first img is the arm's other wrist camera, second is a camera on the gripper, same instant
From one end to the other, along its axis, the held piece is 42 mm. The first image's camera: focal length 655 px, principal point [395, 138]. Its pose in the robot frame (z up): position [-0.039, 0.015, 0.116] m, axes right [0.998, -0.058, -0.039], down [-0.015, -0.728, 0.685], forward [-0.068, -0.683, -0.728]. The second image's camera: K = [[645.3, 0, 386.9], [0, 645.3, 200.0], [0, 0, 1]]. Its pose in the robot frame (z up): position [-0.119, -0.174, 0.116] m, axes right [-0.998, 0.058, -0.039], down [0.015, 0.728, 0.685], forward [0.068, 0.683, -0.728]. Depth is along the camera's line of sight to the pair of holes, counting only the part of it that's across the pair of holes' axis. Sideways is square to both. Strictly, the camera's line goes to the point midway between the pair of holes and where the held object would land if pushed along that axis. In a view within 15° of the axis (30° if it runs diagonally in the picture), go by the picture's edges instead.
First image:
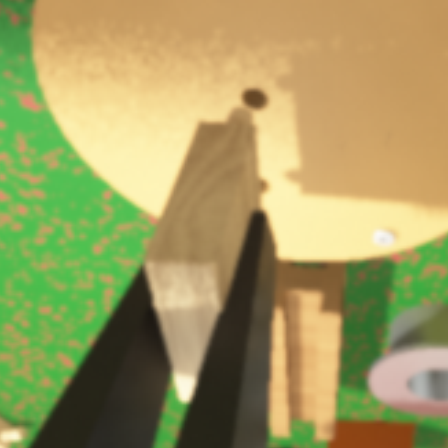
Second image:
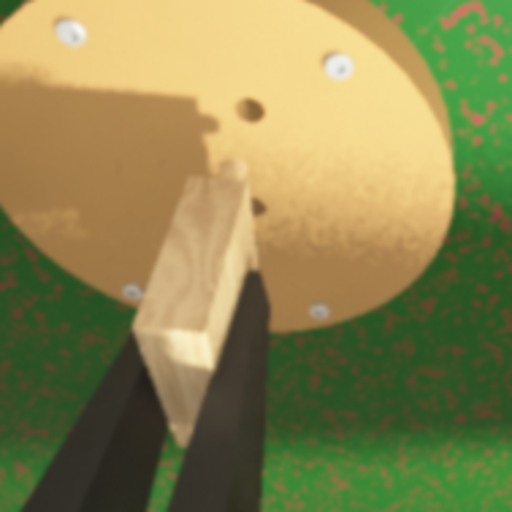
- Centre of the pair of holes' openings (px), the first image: [256, 145]
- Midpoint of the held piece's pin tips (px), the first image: [247, 165]
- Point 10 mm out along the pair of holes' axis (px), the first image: [247, 177]
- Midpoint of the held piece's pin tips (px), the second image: [240, 213]
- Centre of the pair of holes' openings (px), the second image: [251, 162]
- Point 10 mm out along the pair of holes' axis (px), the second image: [242, 193]
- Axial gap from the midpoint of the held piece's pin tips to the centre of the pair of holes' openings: 11.1 mm
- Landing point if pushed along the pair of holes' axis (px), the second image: [251, 178]
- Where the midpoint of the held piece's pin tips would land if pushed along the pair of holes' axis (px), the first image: [257, 130]

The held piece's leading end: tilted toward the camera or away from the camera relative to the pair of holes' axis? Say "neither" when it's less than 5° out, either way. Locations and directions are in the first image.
neither

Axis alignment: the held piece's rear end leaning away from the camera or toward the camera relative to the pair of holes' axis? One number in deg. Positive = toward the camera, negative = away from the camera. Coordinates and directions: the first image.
3

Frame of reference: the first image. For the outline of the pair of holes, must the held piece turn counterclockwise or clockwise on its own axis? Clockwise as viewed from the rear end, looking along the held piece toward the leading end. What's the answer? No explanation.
Clockwise

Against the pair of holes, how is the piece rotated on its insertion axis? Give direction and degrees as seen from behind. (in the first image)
Anticlockwise 2°

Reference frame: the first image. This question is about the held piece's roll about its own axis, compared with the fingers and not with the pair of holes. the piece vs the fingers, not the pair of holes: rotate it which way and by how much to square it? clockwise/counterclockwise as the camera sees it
counterclockwise, 8°

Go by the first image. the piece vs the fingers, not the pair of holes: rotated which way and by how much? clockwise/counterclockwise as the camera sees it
clockwise, 8°

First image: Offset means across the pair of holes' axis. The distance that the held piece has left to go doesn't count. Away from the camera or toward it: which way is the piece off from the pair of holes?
toward

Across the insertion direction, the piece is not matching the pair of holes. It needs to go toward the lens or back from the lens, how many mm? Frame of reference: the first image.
Back from the lens, 4.7 mm.
